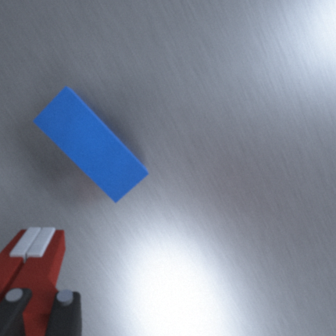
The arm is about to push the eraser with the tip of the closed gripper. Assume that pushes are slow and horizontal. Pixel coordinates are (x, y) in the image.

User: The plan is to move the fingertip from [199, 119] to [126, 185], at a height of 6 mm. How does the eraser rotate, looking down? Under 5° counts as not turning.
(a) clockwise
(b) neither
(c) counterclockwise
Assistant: a
